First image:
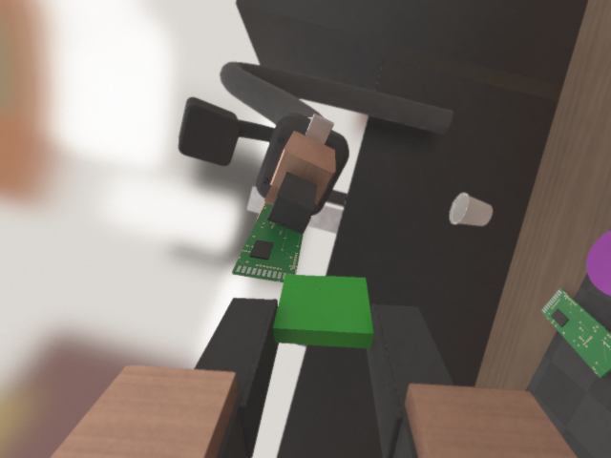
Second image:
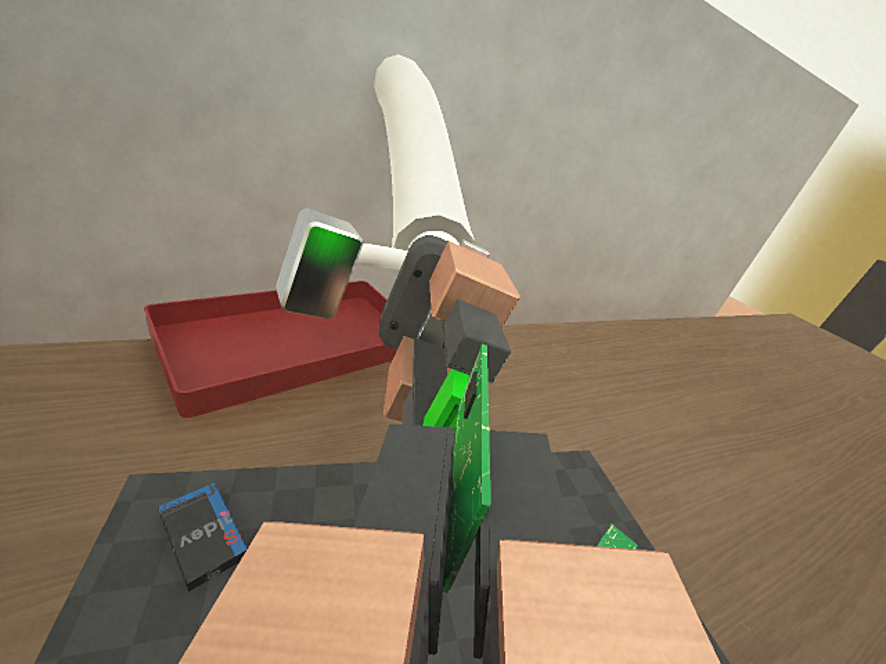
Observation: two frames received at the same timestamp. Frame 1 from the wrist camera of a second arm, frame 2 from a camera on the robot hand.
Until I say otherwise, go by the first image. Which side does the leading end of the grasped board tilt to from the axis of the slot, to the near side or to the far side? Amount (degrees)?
0°
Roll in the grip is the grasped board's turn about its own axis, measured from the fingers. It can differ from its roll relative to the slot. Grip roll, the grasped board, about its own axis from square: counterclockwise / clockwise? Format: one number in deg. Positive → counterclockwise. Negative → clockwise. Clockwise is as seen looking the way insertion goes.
-15
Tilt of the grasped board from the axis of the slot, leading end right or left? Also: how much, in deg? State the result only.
0°
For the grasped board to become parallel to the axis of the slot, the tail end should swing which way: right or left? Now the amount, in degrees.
0°
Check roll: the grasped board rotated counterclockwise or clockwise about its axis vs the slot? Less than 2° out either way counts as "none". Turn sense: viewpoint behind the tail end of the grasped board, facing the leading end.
Counterclockwise
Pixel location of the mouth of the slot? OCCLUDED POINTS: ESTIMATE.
x=324, y=283
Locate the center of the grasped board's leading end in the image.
x=263, y=278
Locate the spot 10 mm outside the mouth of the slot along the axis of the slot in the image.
x=325, y=266
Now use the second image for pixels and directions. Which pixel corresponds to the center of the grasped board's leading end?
x=472, y=377
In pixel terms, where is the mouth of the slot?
x=442, y=432
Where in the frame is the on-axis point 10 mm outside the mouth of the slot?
x=439, y=453
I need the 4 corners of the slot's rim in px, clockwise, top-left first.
x=455, y=404, x=461, y=406, x=430, y=458, x=425, y=456
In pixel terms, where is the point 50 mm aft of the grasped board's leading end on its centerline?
x=465, y=513
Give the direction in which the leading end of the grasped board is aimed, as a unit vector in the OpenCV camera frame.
[0.06, -0.42, 0.91]
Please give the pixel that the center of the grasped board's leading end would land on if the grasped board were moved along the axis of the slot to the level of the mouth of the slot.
x=472, y=377
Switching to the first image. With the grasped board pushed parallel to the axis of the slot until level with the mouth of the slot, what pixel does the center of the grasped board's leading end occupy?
x=263, y=278
